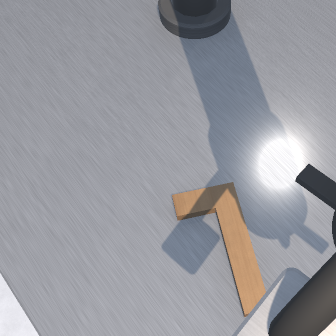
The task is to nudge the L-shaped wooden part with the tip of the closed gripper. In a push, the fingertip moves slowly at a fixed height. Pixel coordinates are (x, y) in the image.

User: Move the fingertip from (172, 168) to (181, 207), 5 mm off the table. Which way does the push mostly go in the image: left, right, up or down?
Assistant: down

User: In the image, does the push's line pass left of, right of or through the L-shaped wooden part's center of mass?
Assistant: Left of it

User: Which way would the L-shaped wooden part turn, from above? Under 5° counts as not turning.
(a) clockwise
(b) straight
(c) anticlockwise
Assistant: c
